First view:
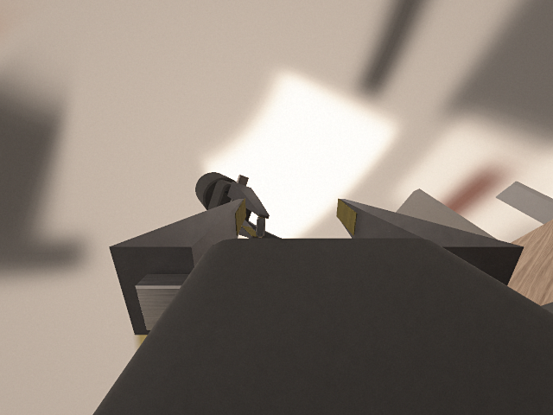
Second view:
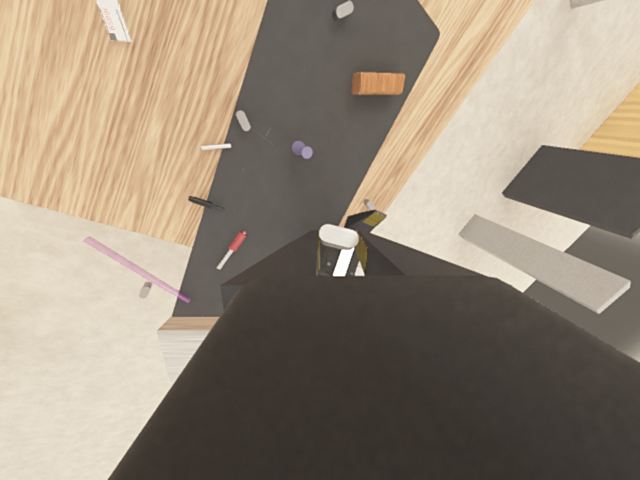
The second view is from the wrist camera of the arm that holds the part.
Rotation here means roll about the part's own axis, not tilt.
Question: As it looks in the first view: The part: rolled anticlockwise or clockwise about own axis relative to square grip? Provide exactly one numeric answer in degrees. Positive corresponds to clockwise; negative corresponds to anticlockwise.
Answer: -15
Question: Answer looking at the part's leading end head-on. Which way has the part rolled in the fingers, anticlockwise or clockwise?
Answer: Anticlockwise
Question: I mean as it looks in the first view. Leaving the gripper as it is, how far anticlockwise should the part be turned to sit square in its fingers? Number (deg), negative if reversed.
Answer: -15
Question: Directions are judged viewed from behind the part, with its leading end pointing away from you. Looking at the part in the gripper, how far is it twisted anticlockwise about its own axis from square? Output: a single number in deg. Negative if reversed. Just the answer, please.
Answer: -15
